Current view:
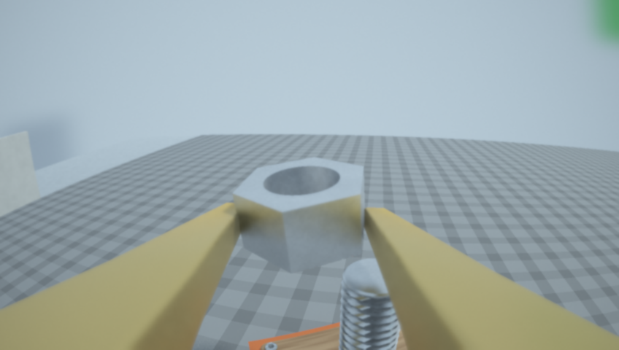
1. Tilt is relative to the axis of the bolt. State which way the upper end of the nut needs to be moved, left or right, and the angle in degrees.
Right, 3 degrees
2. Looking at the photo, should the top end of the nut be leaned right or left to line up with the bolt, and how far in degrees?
Right, 3°
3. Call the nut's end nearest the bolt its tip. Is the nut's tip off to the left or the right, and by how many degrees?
The right, 3°
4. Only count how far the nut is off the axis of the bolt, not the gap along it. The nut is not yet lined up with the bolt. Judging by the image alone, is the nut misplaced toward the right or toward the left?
Toward the left
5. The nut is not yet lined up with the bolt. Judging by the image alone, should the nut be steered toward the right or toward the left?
Toward the right
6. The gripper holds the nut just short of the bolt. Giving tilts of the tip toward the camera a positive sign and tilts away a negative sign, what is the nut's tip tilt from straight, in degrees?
-5°
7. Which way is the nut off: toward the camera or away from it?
Away from the camera, 5.1 mm.
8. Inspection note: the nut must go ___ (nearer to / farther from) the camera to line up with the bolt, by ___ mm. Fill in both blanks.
Nearer to, 5.1 mm
